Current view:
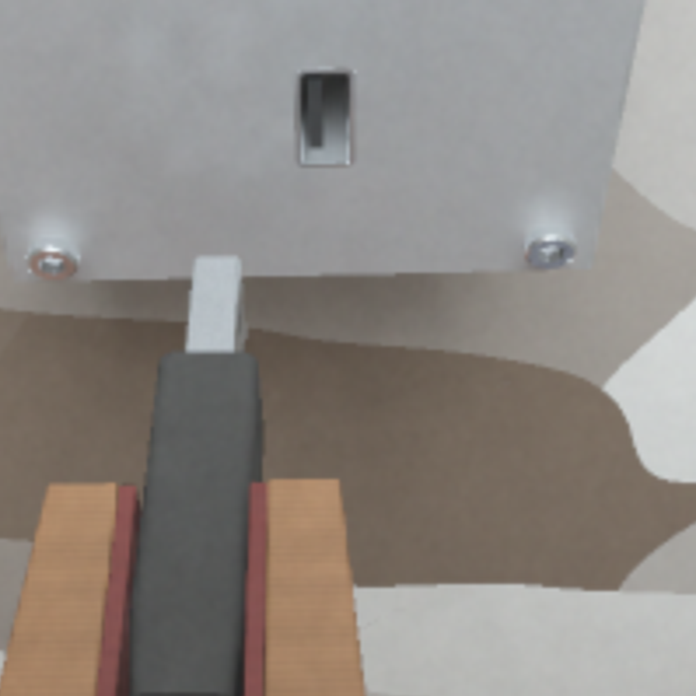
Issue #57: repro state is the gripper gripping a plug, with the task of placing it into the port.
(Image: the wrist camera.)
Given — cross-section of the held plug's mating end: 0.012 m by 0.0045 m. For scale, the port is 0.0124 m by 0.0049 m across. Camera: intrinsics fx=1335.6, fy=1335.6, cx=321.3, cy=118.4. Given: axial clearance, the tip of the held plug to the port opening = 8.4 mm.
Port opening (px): (324, 119)
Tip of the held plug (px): (221, 294)
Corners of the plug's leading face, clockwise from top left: (194, 256), (239, 255), (246, 329), (203, 329)
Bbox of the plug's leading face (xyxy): [194, 255, 246, 329]
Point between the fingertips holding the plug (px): (199, 529)
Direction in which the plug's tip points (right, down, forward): [0.01, -0.70, 0.72]
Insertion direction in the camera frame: [-0.02, -0.70, 0.71]
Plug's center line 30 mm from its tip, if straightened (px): (208, 572)
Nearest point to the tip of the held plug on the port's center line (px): (326, 183)
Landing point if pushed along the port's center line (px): (224, 231)
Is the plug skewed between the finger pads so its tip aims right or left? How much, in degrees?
Right, 1 degree
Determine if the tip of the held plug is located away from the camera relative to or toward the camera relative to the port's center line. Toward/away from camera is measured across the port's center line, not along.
Away
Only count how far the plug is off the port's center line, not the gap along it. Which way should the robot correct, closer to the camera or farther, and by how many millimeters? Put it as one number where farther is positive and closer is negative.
-16.7 mm
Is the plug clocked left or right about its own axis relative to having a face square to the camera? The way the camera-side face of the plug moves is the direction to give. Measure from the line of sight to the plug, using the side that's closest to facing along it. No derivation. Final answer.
Left
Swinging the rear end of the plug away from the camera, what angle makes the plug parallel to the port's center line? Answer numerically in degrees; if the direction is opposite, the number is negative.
0
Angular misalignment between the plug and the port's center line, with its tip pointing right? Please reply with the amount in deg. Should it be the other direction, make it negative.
1
